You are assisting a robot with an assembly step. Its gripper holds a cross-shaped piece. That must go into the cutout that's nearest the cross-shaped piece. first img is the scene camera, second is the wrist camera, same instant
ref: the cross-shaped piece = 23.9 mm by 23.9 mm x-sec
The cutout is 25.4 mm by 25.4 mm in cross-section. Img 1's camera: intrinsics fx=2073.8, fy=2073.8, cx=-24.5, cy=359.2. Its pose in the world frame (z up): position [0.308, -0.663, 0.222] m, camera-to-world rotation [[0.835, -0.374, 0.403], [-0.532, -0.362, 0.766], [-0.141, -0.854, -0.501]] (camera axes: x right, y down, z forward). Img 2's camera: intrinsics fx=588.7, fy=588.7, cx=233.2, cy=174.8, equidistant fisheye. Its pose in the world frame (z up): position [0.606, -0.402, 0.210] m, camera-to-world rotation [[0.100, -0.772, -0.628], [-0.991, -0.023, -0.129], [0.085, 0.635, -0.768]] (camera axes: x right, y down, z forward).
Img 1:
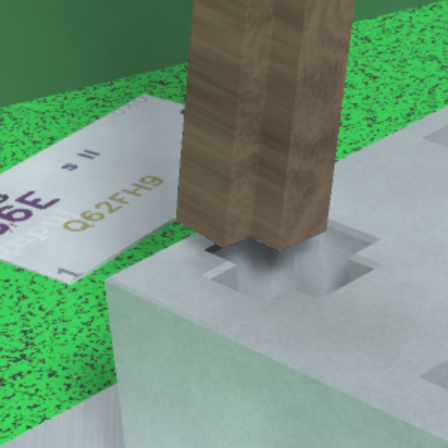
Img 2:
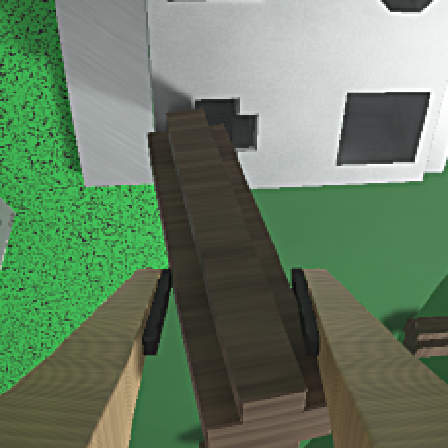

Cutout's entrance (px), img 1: (291, 257)
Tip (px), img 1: (250, 215)
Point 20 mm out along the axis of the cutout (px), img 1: (283, 148)
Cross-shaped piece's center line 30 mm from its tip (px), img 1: (267, 51)
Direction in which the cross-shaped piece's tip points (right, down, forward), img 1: [-0.02, 0.85, 0.53]
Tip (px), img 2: (186, 143)
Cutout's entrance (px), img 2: (215, 134)
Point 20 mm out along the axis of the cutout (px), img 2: (219, 173)
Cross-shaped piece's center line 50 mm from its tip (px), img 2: (215, 244)
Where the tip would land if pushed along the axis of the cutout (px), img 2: (185, 134)
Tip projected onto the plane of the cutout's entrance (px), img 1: (252, 240)
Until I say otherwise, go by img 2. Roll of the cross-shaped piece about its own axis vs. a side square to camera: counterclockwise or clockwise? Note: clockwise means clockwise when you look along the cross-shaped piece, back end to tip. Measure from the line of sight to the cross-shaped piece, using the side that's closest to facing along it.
Clockwise
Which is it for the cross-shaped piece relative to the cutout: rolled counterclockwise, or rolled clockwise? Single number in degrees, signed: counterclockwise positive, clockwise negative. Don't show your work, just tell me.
1
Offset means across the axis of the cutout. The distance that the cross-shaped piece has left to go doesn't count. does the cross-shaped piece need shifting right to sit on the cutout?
yes
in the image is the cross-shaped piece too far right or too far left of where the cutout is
too far left
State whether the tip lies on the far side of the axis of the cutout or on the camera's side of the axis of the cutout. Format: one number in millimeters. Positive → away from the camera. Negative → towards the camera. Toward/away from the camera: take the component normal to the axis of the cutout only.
-0.6
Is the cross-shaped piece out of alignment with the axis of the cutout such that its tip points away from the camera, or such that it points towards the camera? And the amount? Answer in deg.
Away, 6°
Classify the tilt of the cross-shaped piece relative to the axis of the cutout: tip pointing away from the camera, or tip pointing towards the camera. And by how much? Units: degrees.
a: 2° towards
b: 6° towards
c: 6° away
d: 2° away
c
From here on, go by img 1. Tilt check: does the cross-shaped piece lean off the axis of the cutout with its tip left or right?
Left
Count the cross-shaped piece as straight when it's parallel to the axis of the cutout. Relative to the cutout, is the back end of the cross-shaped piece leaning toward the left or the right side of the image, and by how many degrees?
Toward the right side, 9 degrees
